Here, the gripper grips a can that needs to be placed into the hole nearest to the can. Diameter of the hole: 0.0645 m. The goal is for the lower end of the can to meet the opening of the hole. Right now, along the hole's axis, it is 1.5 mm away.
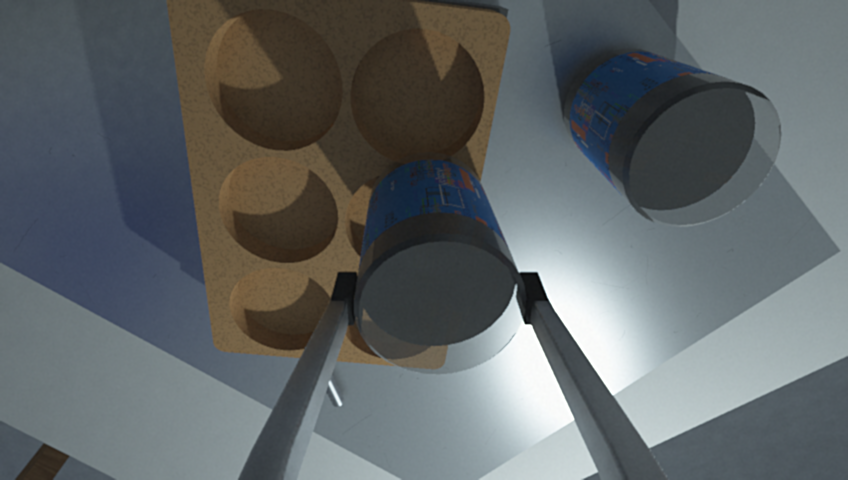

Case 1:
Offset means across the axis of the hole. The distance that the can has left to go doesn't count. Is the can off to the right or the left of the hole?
It's off to the right.
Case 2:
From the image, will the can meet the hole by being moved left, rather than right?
Yes
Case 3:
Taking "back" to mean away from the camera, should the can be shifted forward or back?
back
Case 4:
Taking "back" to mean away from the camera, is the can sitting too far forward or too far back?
too far forward
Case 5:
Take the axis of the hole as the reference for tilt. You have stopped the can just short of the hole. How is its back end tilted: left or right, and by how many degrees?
Right, 2°
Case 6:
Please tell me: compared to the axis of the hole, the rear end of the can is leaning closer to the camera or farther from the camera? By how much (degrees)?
2° closer
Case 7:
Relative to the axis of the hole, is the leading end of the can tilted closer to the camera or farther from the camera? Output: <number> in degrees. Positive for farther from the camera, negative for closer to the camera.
2
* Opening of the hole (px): (403, 226)
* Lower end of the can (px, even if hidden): (427, 207)
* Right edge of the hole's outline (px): (461, 226)
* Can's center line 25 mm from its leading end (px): (430, 228)
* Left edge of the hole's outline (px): (345, 225)
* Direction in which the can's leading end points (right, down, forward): [-0.03, -0.47, 0.88]
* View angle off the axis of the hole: 28°
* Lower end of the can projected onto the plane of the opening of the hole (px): (427, 206)
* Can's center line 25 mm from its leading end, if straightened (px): (428, 229)
